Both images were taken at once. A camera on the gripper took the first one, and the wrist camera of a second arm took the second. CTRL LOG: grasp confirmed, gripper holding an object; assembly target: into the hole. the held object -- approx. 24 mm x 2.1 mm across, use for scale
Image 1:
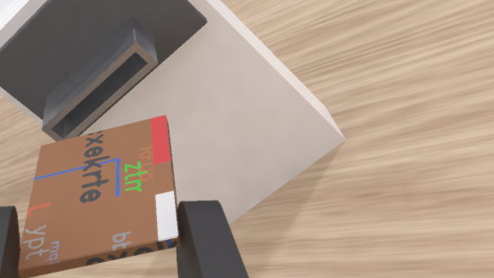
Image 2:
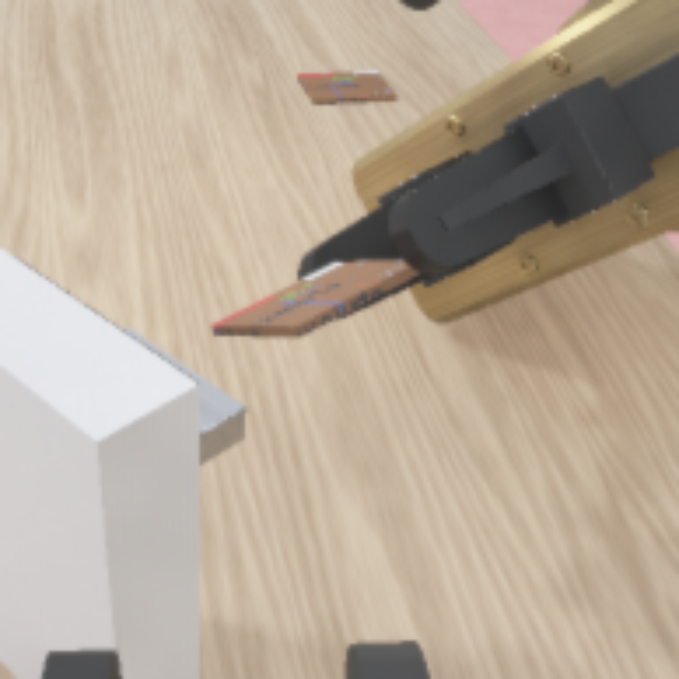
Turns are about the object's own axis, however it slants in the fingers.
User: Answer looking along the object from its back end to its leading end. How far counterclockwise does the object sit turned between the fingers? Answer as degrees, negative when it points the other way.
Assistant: 17
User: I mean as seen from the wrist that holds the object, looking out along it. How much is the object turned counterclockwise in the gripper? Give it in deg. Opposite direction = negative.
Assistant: 17
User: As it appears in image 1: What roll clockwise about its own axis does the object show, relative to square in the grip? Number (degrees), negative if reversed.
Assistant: -17
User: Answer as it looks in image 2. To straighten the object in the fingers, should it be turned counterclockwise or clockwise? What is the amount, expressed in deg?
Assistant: counterclockwise, 17°
